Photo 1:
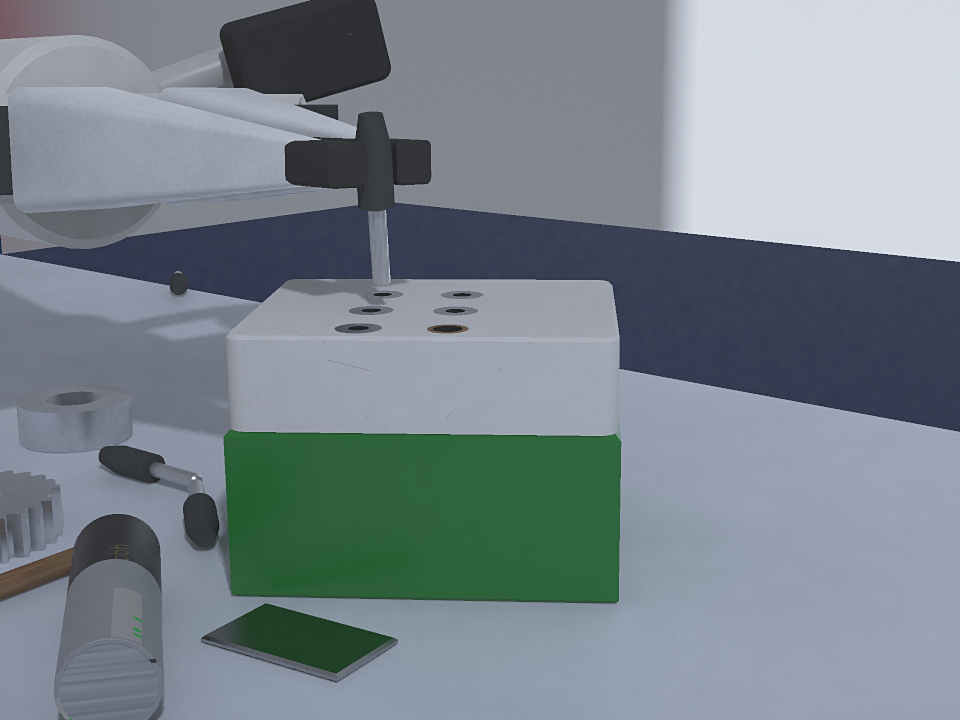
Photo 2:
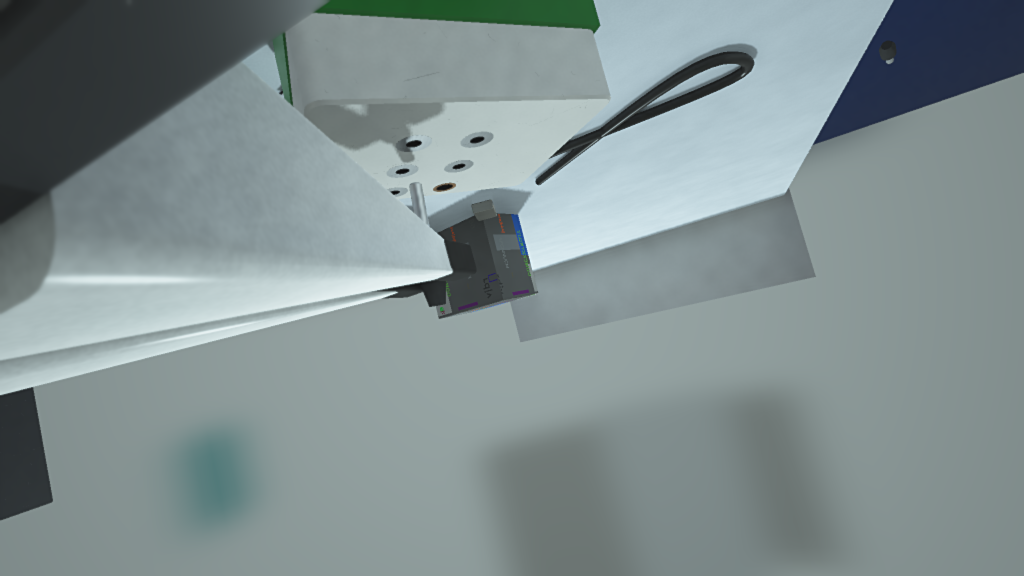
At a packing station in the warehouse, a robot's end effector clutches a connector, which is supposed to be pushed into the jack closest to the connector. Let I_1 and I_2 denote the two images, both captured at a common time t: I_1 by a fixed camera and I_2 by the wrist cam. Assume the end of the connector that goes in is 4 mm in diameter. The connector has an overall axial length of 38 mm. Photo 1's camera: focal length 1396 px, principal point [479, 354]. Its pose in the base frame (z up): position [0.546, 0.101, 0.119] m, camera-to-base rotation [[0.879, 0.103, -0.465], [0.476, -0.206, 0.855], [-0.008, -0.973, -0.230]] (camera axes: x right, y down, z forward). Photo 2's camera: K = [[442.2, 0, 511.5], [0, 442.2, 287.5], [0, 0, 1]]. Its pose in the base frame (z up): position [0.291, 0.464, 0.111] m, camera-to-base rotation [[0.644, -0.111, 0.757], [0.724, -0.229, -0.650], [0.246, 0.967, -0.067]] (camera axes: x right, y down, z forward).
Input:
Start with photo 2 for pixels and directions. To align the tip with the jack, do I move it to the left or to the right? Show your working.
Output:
Tip at [415, 183], jack at [402, 171]
Gap along the axis ≈ 5.3 mm
Pushed straight in, it lands at [411, 166]
Its miss has a component of 9.3 px to the right
Scale that way ≈ 3.26 px/mm
Offset = 9.3 / 3.26 = 2.9 mm
Answer: Left

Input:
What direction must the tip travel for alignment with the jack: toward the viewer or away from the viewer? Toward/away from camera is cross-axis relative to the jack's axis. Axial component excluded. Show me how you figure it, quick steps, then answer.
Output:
Photo 2: tip at [415, 183], jack at [402, 171]
Photo 1: tip at [381, 284], jack at [371, 310]
Let g be the gap along the axis, d the offset away from photo 2's camera, and s the offset to the right in photo 2
s ≈ 2.8 mm
In photo 2 it looks 4.2 mm out along the axis: 0.93 g + 0.36 d = 4.2
In photo 1 it looks 5.7 mm out along the axis: 0.98 g - 0.2 d + 0.02 s = 5.7
Solving: g = 5.3 mm, d = -2.1 mm
Answer: Away

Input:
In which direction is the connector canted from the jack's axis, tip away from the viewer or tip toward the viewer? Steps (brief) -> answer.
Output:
If it were straight, the connector would be seen about 71° from end-on
It's seen about 77° from end-on
Its back end leans 77 - 71 = 6° away from the viewer, so its tip points toward the viewer
Answer: Toward

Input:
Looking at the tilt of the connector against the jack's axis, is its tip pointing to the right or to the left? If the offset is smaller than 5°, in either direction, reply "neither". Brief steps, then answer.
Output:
Tip at [415, 183]
30 mm back along its center line: [432, 278]
If it were straight, that would be at [437, 276]
The difference has a component of 5.4 px to the left
At about 3.29 px/mm, that's 5.4 / 3.29 = 1.6 mm
Its back end leans asin(1.6 / 30) = 3° that way, so its tip points to the right
Answer: neither
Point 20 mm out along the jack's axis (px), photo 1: [368, 221]
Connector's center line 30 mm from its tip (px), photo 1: [373, 152]
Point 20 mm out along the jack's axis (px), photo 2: [417, 232]
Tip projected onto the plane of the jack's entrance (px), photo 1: [382, 308]
